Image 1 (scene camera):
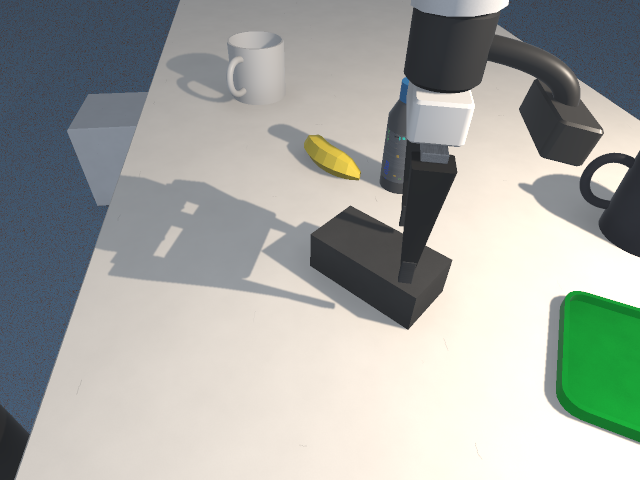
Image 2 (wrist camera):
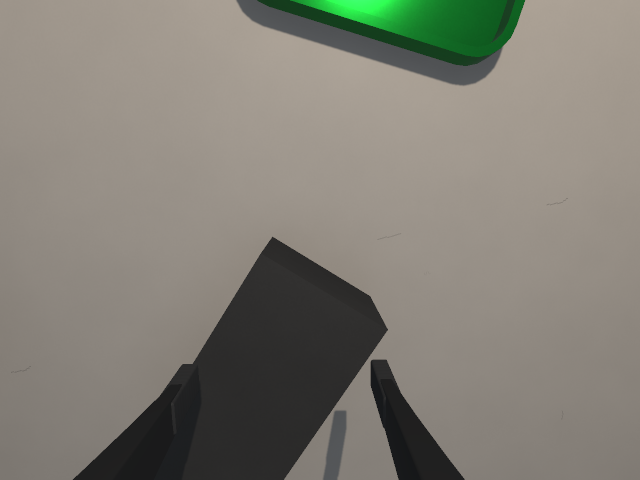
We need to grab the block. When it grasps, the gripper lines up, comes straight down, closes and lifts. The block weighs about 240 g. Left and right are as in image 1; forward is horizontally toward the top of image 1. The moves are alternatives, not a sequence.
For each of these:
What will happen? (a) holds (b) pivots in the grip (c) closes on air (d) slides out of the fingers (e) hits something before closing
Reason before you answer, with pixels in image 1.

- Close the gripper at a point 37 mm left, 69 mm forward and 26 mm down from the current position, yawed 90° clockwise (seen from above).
Open fingertips: (323, 218) and (385, 225)
Their height above the table: 27 mm
Way in: clear.
The fingers overlap it by 14 mm from their tips.
They meet a corner or a slope.
That's too steep for friction to hold.
Answer: d

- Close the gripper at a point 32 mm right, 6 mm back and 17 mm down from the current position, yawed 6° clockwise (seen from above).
Open fingertips: (438, 297) and (442, 246)
Their height above the table: 37 mm
Way in: clear.
The fingers overlap it by 5 mm from their tips.
They meet a corner or a slope.
That's too steep for friction to hold.
Answer: d
